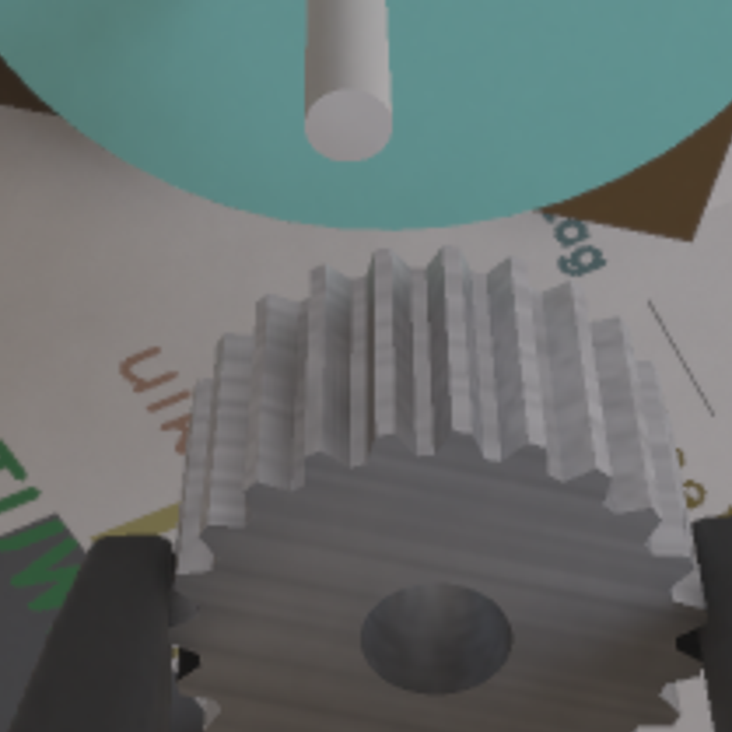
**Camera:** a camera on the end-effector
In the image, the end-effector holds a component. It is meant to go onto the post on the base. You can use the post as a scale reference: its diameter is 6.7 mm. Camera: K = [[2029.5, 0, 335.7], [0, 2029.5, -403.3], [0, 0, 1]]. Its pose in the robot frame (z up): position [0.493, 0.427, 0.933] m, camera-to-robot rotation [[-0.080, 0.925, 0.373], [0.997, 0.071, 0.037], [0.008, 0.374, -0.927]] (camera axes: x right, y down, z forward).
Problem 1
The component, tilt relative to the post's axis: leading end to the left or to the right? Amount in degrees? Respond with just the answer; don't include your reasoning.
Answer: 1° right

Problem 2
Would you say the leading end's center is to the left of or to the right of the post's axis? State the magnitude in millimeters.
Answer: 4.5 mm right

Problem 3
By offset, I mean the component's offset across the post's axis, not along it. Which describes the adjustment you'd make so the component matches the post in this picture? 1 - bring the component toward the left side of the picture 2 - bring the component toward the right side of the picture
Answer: 1

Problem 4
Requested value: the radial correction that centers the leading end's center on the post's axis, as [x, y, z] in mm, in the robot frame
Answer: [0.5, -4.4, 0.0]

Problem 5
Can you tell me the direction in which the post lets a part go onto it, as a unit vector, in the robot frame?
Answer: [0.00, 0.00, -1.00]

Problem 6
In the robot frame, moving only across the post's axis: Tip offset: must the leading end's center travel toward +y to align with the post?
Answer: No

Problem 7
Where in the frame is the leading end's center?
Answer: [428, 439]

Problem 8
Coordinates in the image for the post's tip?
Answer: [348, 125]

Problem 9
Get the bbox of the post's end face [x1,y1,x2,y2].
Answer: [305, 89, 392, 161]

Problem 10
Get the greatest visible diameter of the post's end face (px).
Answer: 87

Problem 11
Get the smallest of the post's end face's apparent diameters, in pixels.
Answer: 72

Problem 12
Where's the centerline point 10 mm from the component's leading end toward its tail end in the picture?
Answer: [433, 573]

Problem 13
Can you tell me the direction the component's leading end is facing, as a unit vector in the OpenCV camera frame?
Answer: [0.01, -0.37, 0.93]

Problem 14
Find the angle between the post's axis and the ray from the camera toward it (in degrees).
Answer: 37

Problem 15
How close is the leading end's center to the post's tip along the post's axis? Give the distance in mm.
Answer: 31.5 mm

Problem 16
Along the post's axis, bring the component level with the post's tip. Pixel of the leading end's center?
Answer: [407, 124]

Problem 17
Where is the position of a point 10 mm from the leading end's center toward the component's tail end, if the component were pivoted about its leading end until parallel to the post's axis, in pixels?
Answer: [437, 573]

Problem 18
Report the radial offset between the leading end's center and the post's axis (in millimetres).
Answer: 4.5
